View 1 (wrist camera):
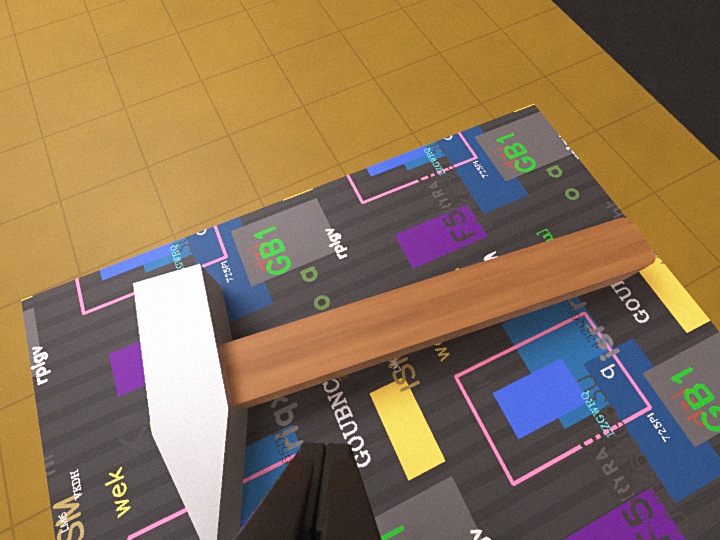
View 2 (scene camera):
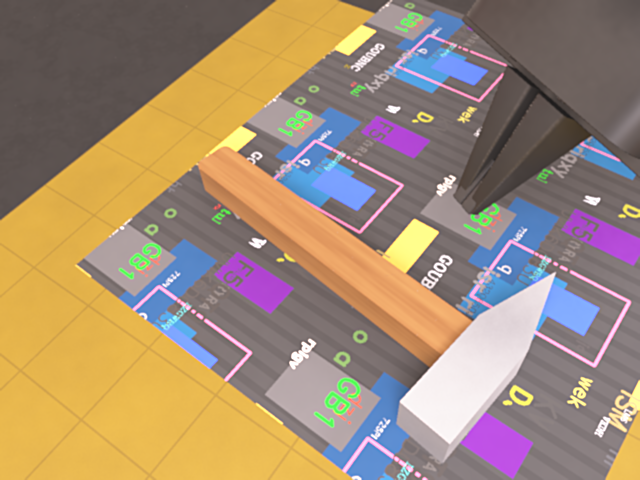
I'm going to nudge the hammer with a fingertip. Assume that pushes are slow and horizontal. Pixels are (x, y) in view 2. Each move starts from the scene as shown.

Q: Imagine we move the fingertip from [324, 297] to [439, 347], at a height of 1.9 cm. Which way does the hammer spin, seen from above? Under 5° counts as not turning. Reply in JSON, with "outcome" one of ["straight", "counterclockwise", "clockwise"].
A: {"outcome": "clockwise"}

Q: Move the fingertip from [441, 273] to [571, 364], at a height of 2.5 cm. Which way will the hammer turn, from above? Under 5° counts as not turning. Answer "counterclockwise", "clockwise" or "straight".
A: clockwise

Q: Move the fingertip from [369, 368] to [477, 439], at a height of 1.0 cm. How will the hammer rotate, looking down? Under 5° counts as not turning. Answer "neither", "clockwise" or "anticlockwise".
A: anticlockwise
